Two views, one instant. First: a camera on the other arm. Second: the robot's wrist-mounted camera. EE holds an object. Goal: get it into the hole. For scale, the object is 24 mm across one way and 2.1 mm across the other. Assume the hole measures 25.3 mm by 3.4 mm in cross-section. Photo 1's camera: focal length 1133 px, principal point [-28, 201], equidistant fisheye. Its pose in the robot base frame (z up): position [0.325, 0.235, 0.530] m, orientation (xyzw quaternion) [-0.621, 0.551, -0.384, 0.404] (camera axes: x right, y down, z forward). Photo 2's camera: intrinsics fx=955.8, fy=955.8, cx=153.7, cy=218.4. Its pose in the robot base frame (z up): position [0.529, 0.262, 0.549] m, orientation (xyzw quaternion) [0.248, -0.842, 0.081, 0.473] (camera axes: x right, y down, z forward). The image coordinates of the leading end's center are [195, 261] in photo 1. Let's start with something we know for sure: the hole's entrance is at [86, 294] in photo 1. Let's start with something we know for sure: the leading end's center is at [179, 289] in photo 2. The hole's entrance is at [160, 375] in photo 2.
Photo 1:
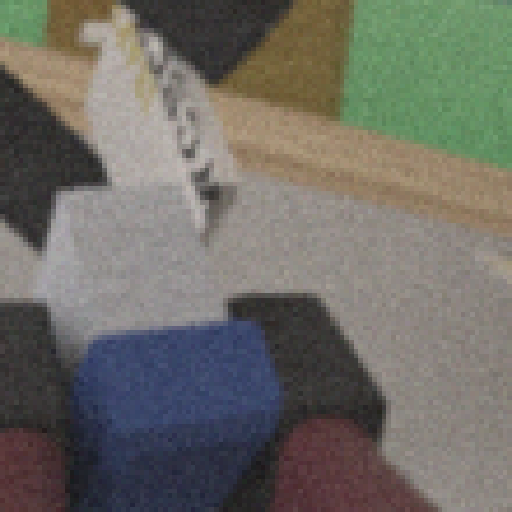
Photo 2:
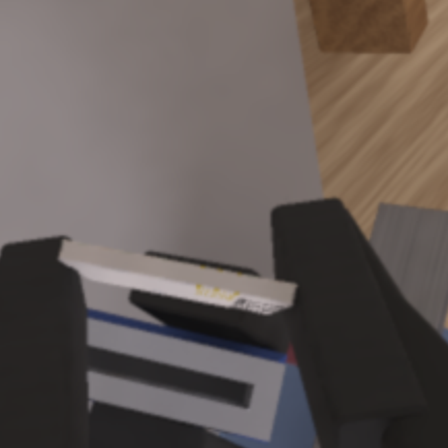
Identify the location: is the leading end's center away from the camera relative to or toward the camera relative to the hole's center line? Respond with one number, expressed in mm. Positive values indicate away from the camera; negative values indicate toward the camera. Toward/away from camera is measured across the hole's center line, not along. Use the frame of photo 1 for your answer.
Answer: 4

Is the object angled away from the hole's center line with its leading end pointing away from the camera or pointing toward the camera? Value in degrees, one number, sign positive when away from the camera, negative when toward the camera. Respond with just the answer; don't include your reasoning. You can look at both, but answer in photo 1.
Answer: 0

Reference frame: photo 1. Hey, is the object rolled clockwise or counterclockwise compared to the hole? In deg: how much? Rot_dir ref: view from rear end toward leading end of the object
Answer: 2 deg counterclockwise

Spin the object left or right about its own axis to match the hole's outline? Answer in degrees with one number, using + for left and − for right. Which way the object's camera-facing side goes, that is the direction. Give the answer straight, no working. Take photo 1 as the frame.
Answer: 2

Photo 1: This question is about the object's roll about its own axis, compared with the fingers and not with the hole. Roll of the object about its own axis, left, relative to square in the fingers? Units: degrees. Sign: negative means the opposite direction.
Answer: 19
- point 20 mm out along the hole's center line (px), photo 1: [42, 134]
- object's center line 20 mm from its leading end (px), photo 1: [142, 110]
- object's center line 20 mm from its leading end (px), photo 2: [177, 279]
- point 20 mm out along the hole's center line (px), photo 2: [155, 381]
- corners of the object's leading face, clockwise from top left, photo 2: [93, 264], [269, 298], [266, 314], [90, 279]
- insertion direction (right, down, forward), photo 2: [0.03, 0.13, 0.99]
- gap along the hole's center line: 3 mm
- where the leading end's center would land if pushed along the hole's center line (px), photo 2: [179, 290]
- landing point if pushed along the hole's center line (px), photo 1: [202, 282]
